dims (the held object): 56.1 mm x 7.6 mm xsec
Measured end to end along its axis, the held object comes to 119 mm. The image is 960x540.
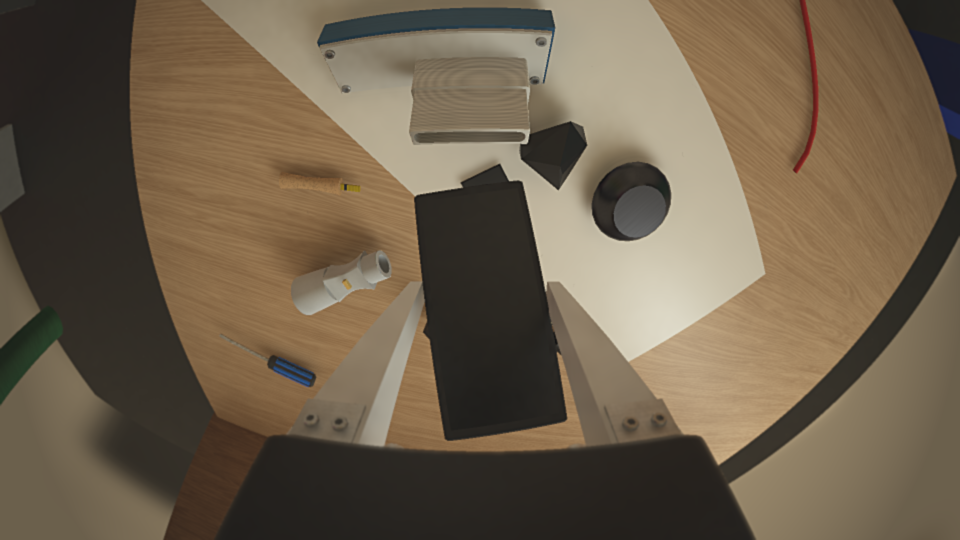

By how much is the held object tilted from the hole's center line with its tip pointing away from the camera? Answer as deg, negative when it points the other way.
+1
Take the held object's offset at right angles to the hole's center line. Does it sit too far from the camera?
Yes.
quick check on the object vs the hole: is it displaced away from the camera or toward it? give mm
away from the camera, 9 mm
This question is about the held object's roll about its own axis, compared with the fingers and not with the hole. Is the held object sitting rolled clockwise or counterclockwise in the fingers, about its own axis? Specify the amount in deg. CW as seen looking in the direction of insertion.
0°
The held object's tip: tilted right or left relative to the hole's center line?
left
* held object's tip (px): (468, 189)
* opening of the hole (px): (469, 136)
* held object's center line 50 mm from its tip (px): (483, 284)
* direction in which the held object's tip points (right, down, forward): [-0.15, -0.96, 0.24]
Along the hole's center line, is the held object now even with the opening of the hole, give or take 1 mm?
no
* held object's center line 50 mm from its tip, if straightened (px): (466, 286)
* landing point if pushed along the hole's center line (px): (469, 146)
